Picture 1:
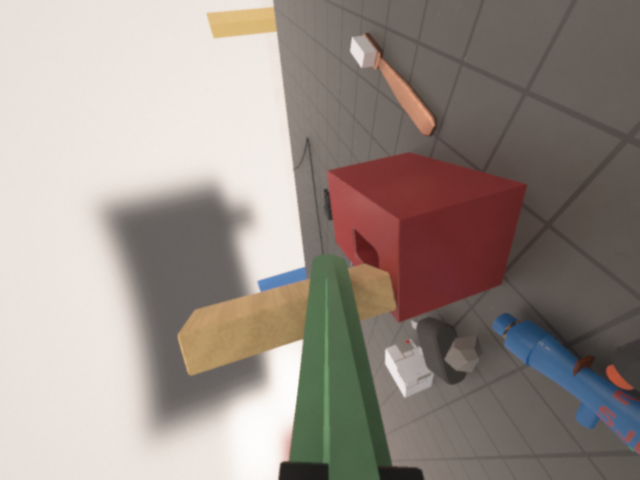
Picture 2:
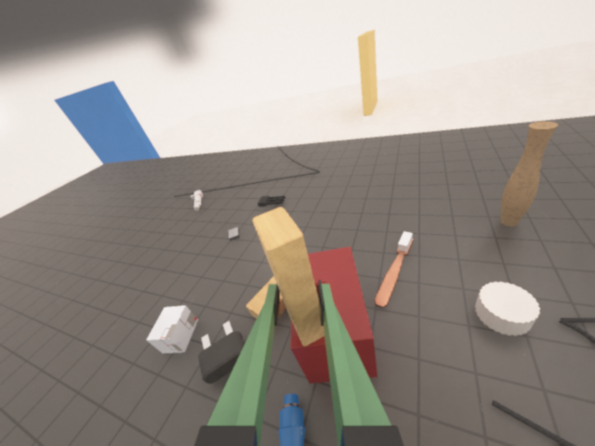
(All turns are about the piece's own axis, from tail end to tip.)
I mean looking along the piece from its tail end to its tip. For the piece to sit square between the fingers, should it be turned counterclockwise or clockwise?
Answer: Clockwise
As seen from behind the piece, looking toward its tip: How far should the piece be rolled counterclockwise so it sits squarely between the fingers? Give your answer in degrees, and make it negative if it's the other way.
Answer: -23.3
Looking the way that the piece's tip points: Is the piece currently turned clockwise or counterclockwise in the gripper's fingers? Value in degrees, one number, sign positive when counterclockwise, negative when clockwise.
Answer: 23.3
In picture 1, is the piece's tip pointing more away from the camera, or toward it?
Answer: Away
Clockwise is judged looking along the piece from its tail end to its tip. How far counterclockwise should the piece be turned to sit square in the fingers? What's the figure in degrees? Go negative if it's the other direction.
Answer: -23.3
